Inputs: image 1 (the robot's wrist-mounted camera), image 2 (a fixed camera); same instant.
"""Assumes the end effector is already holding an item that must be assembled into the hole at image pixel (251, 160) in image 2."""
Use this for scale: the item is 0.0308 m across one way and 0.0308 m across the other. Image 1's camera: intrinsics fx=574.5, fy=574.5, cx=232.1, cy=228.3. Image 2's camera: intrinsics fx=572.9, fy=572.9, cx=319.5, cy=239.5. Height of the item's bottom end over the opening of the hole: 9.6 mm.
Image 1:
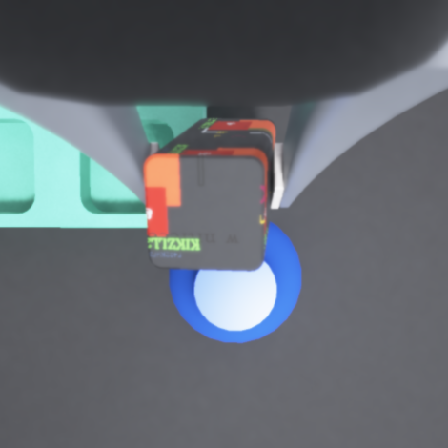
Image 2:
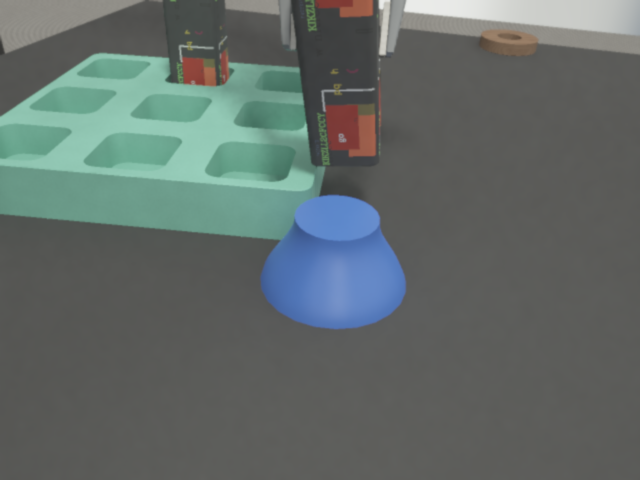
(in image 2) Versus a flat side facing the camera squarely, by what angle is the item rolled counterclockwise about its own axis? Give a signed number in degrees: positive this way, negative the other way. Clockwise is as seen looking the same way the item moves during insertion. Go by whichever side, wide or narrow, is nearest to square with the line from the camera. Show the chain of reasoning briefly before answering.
Across its leading end, its midline runs from (315, 146) to (378, 145)
Square to the camera, that would run from (315, 148) to (378, 143)
So it's rolled about 6° clockwise
Answer: -6
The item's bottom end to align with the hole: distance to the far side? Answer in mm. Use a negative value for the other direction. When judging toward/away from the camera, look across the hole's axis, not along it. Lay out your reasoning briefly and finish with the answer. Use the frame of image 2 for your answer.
Leading end at (346, 146), hole at (251, 160)
Gap along the axis ≈ 9.6 mm
Pushed straight in, it lands at (345, 165)
Its miss has a component of 2.1 px to the near side
Scale that way ≈ 0.96 px/mm
Offset = 2.1 / 0.96 = 2.2 mm
Answer: 2.2
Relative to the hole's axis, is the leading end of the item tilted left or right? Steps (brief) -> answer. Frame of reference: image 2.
Leading end at (346, 146)
50 mm back along its center line: (340, 45)
If it were straight, that would be at (354, 35)
The difference has a component of 16.0 px left
At about 2.45 px/mm, that's 16.0 / 2.45 = 6.5 mm
Its back end leans asin(6.5 / 50) = 7° that way, so its leading end points right
Answer: Right
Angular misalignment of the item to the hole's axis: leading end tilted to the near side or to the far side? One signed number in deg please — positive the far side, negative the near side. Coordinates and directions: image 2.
12
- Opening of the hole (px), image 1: (126, 167)
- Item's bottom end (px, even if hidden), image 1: (235, 158)
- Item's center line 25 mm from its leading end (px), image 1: (228, 171)
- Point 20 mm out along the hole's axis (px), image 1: (117, 165)
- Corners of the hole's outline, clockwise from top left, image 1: (78, 119), (174, 119), (174, 214), (80, 214)
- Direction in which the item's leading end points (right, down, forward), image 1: [0.11, -0.30, 0.95]
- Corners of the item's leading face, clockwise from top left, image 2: (318, 127), (379, 127), (377, 166), (312, 166)
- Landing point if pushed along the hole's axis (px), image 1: (235, 159)
